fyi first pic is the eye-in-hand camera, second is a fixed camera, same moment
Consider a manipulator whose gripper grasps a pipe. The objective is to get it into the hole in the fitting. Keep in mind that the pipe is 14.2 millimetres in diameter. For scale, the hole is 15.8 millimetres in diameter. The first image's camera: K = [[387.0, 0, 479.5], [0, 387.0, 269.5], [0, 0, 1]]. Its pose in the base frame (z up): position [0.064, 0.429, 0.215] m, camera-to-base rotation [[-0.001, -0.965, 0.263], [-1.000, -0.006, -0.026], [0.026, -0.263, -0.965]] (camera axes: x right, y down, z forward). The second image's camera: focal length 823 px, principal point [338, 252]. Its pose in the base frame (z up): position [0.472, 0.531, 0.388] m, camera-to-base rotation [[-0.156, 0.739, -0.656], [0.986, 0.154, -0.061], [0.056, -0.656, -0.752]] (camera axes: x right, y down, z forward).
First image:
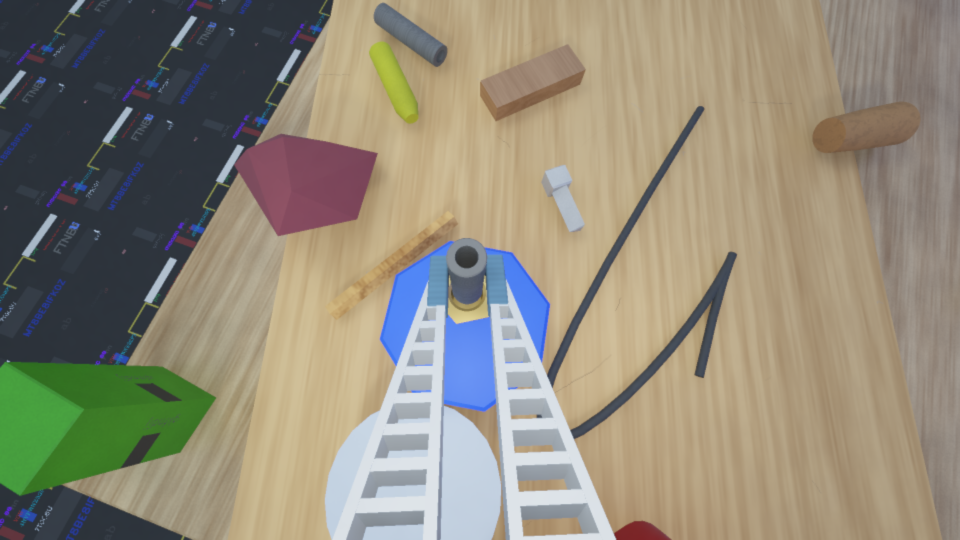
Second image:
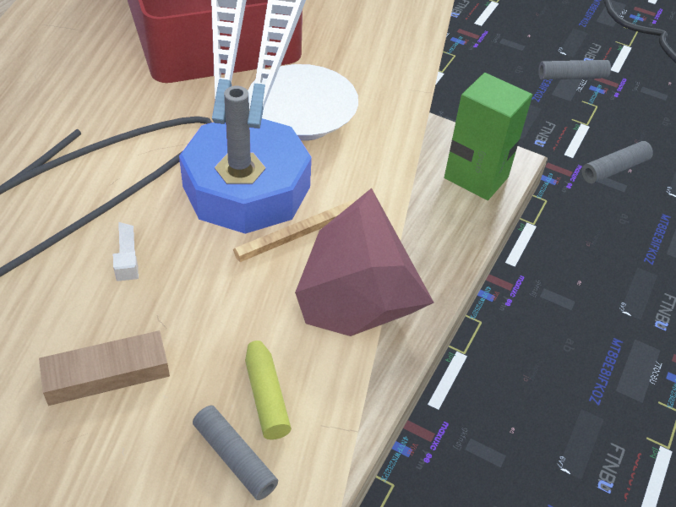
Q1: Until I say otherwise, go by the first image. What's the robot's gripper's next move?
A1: It's lined up and straight, so slide it straight in.
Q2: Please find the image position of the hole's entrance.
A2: [467, 292]
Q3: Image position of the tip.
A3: [467, 289]
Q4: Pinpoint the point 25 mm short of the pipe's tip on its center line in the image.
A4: [467, 276]
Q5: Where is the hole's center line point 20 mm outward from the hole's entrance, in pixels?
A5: [466, 282]
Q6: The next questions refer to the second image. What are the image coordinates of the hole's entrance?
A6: [240, 167]
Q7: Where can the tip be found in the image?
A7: [239, 161]
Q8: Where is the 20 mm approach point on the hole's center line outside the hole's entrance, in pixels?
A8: [239, 143]
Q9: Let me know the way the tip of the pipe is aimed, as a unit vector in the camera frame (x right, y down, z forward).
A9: [-0.06, 0.66, 0.75]
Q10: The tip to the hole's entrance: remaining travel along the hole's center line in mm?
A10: 5 mm
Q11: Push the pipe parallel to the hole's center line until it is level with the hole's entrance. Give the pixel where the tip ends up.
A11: [239, 167]
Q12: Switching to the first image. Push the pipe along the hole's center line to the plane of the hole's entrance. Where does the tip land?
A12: [467, 291]
